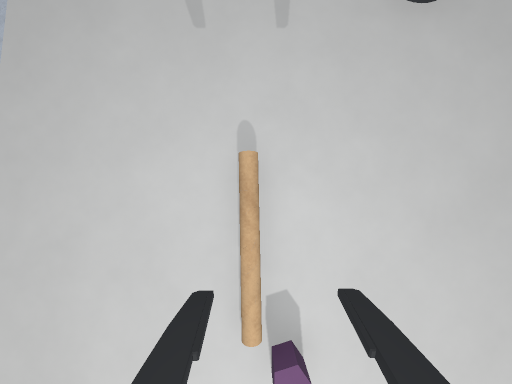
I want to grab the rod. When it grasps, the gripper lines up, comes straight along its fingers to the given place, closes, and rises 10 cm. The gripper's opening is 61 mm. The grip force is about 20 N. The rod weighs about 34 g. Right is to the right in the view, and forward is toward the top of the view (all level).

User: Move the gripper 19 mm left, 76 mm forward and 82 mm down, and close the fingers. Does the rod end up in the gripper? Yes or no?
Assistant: No

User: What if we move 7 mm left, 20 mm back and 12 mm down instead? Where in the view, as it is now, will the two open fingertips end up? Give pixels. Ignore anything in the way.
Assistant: [204, 321] and [316, 319]

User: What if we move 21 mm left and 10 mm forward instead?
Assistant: [172, 272] and [295, 270]

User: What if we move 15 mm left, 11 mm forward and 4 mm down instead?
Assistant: [186, 268] and [304, 267]

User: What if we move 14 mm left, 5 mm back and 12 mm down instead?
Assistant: [192, 293] and [303, 291]
